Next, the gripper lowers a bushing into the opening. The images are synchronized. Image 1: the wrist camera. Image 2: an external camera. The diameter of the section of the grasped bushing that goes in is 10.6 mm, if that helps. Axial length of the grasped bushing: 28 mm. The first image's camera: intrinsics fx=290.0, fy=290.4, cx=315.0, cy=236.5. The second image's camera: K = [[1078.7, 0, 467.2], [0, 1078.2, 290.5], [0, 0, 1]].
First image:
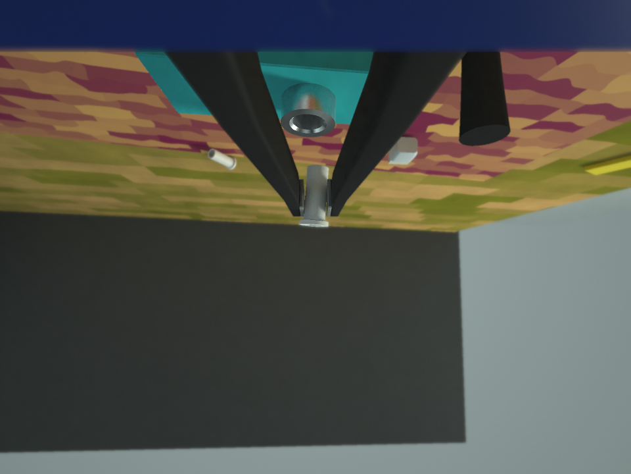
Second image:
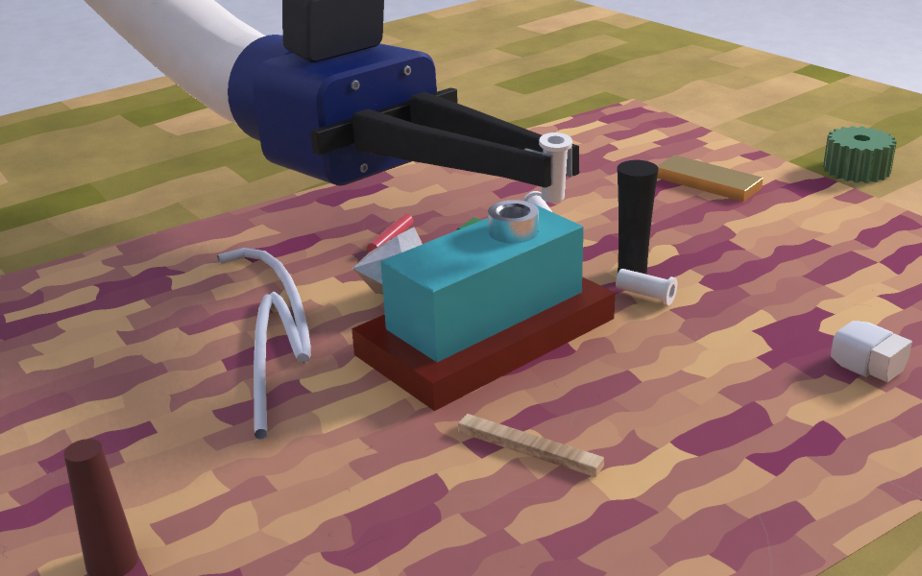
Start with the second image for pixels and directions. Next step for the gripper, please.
Swing the bushing's tail end 2° left and 5° farther from the camera, pivoting on its leading end. Move the bushing 0.0180 m left and 0.0101 m farther from the camera. Then slide it straight in.
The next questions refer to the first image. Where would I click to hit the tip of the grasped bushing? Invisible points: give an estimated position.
(317, 168)
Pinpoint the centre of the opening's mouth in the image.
(307, 124)
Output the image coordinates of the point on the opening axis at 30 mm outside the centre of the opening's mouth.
(305, 192)
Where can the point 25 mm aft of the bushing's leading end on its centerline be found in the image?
(314, 218)
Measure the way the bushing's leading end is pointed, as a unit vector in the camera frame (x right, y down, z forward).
[0.07, -1.00, 0.04]
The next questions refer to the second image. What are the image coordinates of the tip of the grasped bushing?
(552, 196)
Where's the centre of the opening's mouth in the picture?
(513, 210)
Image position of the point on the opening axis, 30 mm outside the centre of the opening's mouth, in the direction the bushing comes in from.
(512, 150)
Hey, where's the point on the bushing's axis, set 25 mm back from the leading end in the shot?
(555, 147)
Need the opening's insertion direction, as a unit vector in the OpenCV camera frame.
[0.03, 0.87, 0.50]
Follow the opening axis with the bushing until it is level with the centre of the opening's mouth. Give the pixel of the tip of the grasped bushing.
(552, 220)
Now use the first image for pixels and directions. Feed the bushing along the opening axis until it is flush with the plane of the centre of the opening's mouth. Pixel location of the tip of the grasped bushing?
(318, 145)
